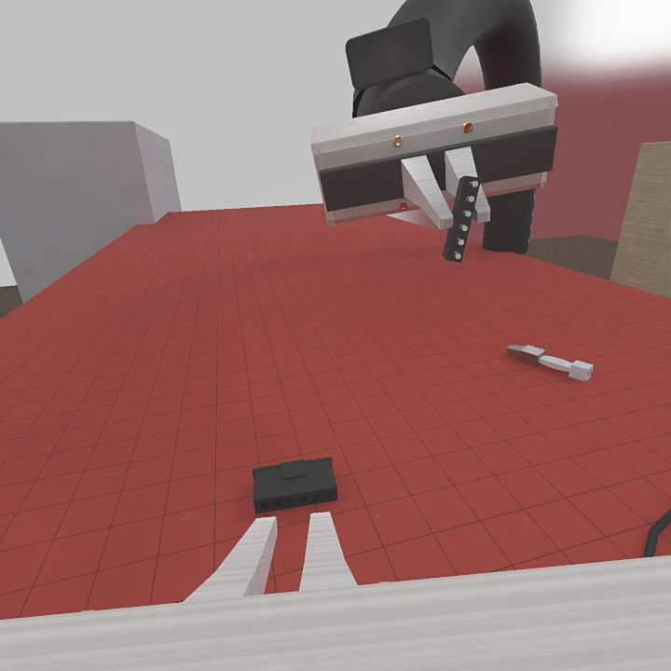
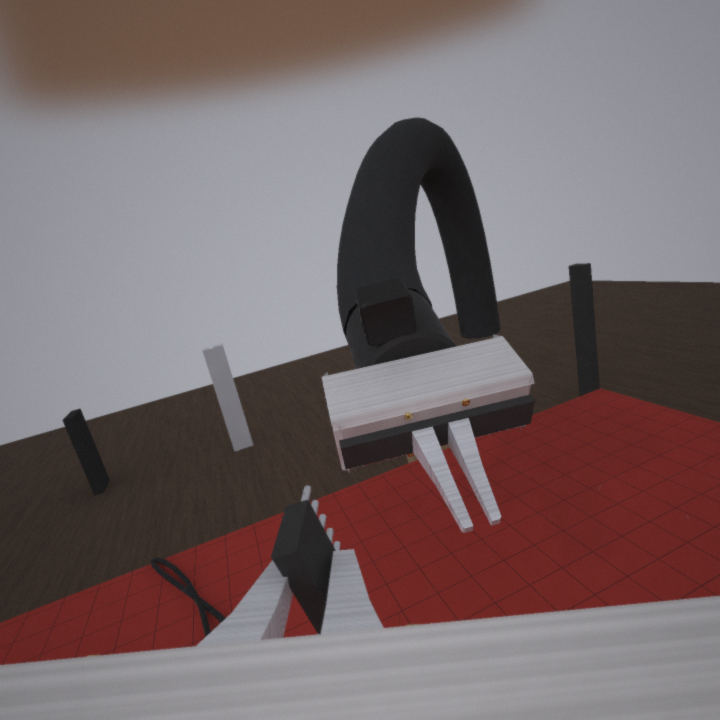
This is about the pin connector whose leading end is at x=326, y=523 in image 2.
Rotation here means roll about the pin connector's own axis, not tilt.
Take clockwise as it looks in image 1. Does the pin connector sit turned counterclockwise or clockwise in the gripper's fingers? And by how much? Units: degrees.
18° clockwise

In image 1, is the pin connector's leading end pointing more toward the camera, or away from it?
toward
